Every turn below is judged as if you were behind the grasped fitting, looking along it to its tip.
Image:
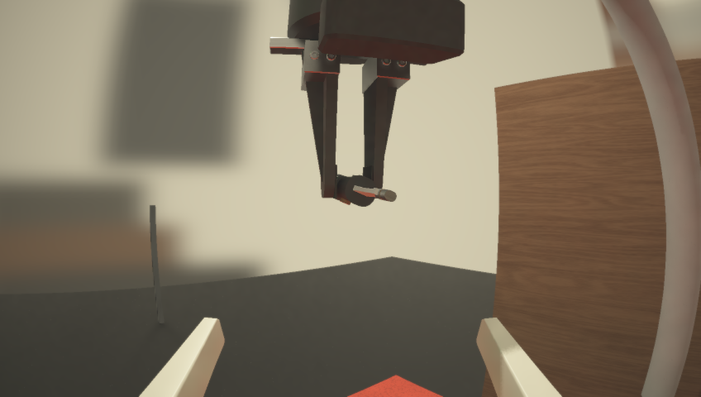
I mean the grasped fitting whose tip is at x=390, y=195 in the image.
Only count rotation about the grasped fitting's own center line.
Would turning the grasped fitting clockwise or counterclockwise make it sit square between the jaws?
clockwise

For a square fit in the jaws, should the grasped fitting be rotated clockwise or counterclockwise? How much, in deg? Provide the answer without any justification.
22.2 degrees clockwise
